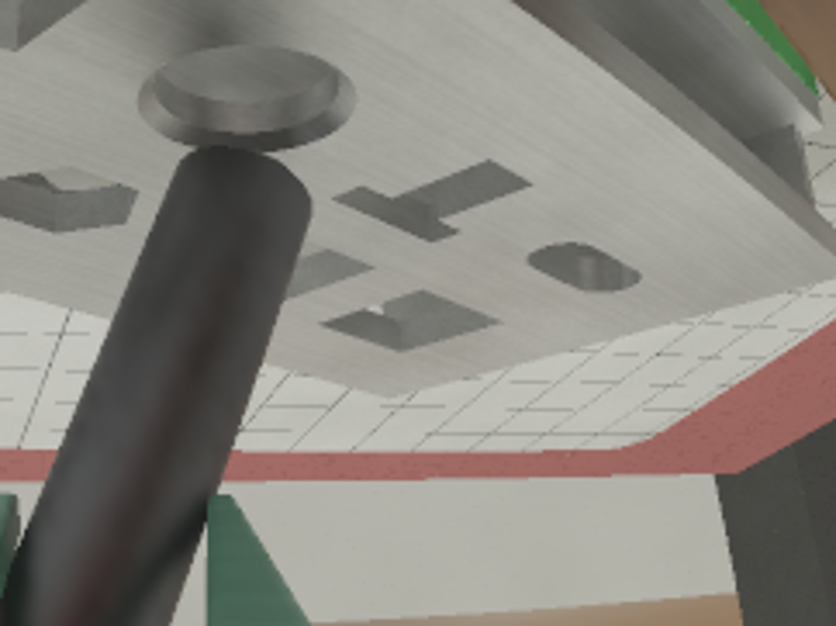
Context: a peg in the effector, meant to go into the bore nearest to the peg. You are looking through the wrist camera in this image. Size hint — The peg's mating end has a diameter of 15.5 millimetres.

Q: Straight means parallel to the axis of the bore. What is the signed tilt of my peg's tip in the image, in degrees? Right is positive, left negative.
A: 18°

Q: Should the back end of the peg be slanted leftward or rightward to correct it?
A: It should be slanted rightward.

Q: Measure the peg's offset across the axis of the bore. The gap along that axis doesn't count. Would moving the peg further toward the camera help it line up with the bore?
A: Yes

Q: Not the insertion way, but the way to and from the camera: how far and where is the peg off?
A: 9.3 mm too far from the camera

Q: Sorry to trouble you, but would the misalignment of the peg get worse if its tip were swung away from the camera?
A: Yes

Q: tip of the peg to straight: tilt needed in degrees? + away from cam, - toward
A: -12°

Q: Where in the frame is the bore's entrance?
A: [247, 103]

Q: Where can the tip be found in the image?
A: [246, 185]

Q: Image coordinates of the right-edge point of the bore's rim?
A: [340, 102]

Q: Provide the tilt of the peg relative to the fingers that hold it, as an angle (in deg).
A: 43°

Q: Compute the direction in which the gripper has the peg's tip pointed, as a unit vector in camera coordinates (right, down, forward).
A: [0.33, -0.84, 0.42]

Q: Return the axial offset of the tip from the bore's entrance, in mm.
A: 4.9 mm

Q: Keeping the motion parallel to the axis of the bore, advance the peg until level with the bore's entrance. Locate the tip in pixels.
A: [246, 145]

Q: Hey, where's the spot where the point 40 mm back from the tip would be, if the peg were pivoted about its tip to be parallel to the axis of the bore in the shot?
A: [251, 557]

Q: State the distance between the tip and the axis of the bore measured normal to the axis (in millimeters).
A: 9.3 mm
